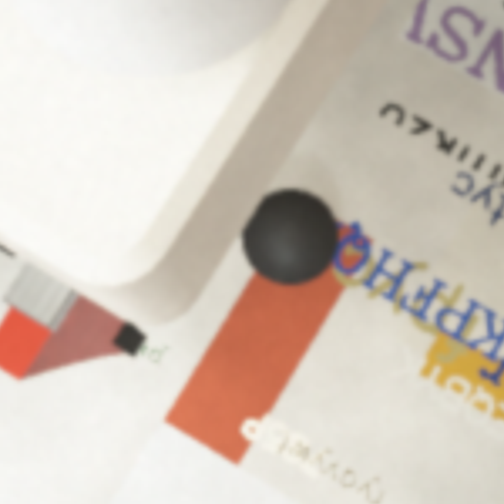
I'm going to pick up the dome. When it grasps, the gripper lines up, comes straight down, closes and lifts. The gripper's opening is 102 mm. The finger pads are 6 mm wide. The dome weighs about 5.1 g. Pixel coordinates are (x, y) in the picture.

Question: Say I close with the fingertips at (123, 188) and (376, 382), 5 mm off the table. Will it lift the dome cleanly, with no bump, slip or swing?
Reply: No.
